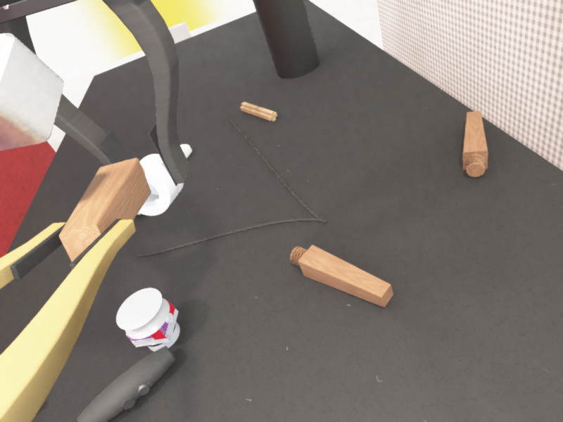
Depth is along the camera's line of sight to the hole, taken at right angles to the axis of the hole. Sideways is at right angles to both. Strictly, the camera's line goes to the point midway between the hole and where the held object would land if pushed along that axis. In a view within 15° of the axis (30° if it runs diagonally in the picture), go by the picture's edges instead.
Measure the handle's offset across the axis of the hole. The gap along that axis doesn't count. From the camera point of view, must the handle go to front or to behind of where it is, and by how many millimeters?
To behind, 10.4 mm
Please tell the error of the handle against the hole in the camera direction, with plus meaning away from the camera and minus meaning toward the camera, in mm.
-10.4 mm
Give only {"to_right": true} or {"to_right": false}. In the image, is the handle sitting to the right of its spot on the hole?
{"to_right": false}
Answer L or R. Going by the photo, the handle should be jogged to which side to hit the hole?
R
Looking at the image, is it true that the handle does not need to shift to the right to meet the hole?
No
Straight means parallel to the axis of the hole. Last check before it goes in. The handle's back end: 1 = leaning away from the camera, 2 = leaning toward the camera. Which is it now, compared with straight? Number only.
2
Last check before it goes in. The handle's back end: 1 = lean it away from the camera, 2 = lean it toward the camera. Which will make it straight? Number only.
1
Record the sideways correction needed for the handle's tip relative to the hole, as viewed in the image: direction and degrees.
Right, 5.3°
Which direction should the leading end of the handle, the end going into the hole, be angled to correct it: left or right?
right
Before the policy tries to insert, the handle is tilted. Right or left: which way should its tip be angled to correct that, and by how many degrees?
Right, 5.3 degrees
